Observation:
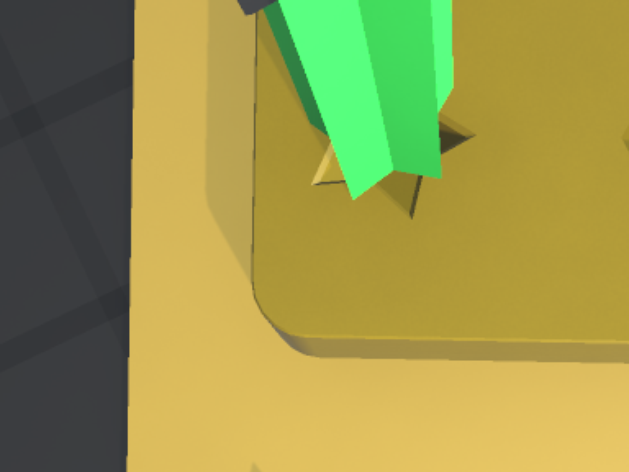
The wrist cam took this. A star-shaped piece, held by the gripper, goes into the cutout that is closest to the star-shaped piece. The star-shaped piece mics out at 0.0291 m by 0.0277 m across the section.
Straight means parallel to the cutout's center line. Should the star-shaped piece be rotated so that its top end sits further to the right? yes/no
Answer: yes
